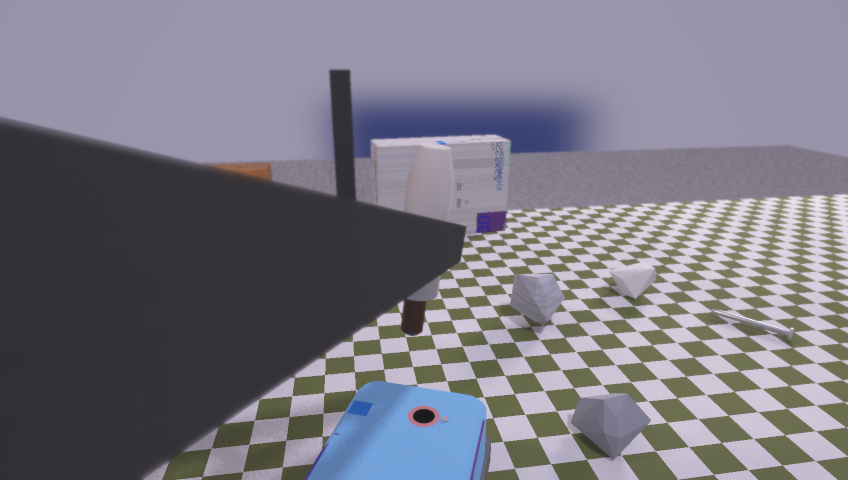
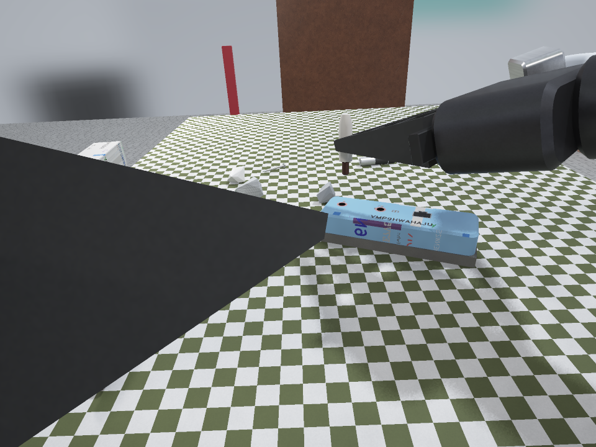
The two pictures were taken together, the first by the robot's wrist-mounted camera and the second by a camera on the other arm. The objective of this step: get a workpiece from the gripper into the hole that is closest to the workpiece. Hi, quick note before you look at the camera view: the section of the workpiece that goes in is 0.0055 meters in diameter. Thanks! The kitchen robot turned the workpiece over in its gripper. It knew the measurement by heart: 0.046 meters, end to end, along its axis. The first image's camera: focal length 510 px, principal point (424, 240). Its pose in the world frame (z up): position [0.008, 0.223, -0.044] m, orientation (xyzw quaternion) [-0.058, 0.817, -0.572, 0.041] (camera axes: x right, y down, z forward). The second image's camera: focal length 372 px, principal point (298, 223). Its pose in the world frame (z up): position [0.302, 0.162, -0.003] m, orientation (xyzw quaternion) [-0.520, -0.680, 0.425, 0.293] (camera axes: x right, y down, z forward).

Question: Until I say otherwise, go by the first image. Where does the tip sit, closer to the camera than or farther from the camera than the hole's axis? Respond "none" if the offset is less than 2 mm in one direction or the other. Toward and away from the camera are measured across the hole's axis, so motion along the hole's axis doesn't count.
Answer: closer
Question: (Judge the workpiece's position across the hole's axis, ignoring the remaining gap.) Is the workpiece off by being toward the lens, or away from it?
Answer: Toward the lens, 3 mm.
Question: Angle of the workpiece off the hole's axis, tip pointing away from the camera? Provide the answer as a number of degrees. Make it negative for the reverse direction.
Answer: -1
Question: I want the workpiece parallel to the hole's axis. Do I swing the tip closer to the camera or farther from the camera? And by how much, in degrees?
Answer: 1° farther
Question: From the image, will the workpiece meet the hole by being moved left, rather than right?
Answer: No
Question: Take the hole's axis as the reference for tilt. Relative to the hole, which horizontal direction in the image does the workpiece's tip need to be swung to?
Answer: Right
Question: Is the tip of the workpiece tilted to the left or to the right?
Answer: The tip is tilted to the left.
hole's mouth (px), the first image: (423, 416)
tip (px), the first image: (411, 331)
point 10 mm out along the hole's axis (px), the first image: (423, 384)
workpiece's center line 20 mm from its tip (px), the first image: (421, 256)
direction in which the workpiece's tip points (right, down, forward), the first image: [-0.12, 0.94, 0.32]
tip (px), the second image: (345, 174)
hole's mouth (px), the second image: (342, 204)
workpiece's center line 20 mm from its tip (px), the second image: (345, 149)
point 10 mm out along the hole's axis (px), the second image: (342, 193)
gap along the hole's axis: 27 mm
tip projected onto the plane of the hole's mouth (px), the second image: (345, 205)
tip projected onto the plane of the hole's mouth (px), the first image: (412, 422)
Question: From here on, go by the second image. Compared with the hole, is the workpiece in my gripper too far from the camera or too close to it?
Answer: It's too close to the camera.
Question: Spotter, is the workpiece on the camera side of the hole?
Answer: Yes
